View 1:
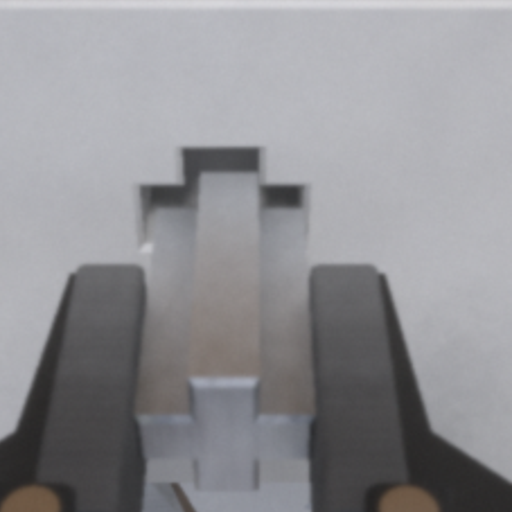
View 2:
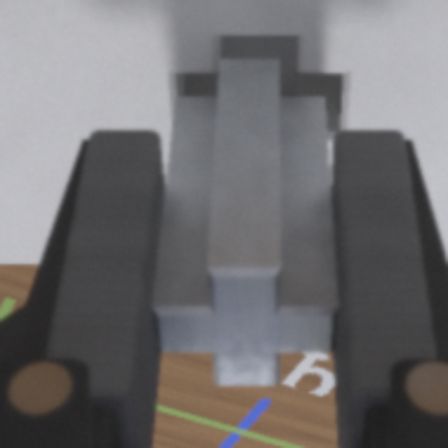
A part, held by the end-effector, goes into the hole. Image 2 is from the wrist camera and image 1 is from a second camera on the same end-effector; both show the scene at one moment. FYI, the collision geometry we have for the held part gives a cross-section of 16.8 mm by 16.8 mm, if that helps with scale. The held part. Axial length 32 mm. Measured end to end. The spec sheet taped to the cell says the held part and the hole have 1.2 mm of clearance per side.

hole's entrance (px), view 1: (222, 219)
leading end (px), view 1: (230, 227)
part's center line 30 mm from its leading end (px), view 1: (225, 427)
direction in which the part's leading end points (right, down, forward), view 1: [0.00, -0.69, 0.73]
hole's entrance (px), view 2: (259, 107)
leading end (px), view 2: (250, 115)
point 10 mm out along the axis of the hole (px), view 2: (258, 165)
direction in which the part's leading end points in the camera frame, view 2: [0.00, -0.67, 0.74]
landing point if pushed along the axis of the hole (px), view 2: (250, 106)
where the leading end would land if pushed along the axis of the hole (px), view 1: (230, 219)

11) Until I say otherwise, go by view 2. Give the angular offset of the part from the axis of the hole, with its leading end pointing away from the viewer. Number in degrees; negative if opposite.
0

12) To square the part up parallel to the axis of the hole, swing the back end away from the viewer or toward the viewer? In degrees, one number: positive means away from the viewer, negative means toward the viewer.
0

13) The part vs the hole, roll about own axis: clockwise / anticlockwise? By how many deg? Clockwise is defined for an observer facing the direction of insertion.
0°
